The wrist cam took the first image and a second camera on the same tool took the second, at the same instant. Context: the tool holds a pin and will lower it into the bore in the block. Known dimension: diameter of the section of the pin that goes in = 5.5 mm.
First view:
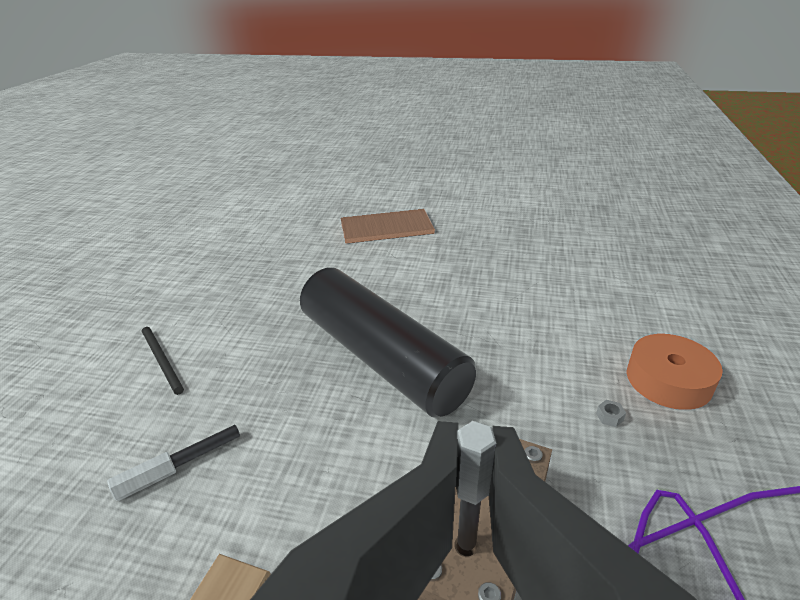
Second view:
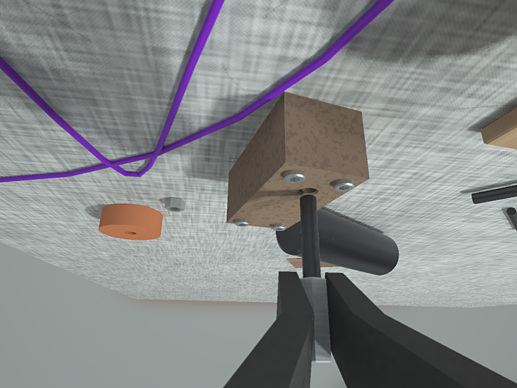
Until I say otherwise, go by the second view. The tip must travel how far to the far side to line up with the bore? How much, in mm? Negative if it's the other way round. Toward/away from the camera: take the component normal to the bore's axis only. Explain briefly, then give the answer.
The second view: tip at x=307, y=197, bore at x=307, y=191
The first view: tip at x=466, y=541, bore at x=466, y=545
Let g be the gap along the axis, d the offset away from the second view's camera, and s the offset to the right in the second view
s ≈ 0.0 mm
In the second view it looks 1.8 mm out along the axis: 0.93 g + 0.38 d = 1.8
In the first view it looks 1.0 mm out along the axis: 0.5 g + 0.84 d - 0.22 s = 1.0
Solving: g = 1.9 mm, d = 0.1 mm
Final answer: -0.1
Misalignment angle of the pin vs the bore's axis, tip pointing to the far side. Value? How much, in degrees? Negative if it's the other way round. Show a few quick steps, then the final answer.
If it were straight, the pin would be seen about 69° from end-on
It's seen about 67° from end-on
Its back end leans 69 - 67 = 2° to the near side, so its tip points to the far side
Final answer: 2
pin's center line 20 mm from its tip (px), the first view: x=470, y=503
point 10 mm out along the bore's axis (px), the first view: x=468, y=526
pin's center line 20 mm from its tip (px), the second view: x=310, y=257
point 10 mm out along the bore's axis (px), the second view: x=309, y=220
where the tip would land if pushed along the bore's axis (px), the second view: x=307, y=192
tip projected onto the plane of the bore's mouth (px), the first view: x=466, y=545
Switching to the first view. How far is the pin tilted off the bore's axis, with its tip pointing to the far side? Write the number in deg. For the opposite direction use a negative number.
2
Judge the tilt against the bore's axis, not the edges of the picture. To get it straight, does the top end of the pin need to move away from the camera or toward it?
Away
